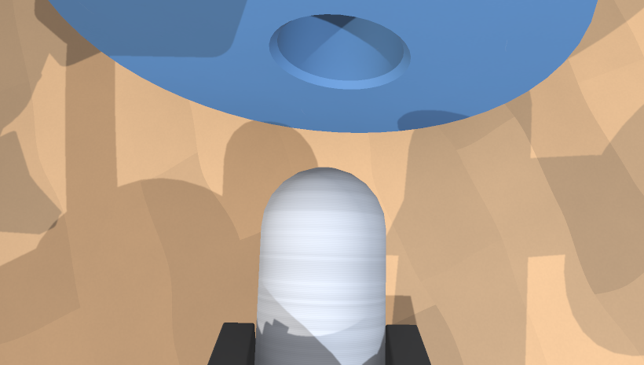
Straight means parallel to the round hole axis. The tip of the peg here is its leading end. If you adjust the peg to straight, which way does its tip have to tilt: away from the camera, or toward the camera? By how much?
Away from the camera, 6 degrees

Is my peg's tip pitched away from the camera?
No.

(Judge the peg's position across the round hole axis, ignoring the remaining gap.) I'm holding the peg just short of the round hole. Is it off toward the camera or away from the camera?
It's off away from the camera.

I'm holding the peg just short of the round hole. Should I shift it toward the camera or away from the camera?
I should shift it toward the camera.

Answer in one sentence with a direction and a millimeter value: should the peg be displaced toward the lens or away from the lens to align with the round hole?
It should be displaced 5 mm toward the lens.

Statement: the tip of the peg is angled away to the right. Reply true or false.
false
